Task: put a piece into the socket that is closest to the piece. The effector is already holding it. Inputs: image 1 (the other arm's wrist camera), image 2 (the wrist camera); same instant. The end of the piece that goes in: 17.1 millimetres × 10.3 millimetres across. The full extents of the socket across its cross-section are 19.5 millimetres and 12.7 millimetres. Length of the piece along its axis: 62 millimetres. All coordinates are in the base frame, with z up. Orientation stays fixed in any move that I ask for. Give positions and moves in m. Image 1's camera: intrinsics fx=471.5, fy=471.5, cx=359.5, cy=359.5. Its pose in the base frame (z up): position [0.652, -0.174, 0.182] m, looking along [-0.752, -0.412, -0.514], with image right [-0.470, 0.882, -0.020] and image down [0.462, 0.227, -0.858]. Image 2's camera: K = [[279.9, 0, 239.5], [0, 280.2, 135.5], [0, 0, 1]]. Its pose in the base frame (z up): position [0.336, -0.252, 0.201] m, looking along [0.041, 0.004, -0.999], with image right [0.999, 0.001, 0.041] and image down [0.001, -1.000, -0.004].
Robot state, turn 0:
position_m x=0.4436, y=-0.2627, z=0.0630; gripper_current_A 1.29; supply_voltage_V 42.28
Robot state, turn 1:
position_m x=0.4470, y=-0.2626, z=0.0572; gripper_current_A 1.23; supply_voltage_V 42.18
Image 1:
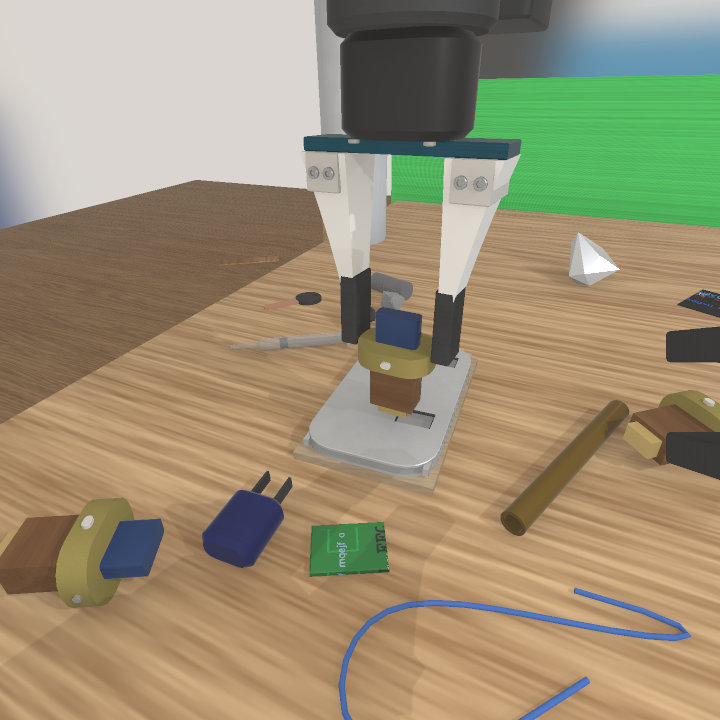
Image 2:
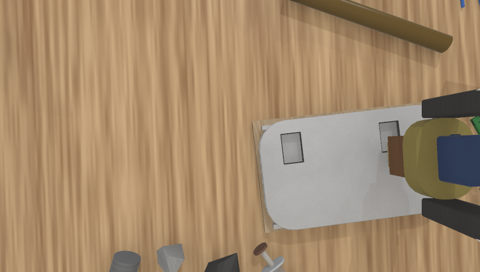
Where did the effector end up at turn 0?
x=0.4436, y=-0.2627, z=0.0630

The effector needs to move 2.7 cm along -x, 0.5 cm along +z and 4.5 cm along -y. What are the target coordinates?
x=0.4200, y=-0.3076, z=0.0622

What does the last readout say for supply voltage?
42.18 V

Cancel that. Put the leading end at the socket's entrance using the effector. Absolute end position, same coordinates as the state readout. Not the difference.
x=0.4455, y=-0.2506, z=0.0546
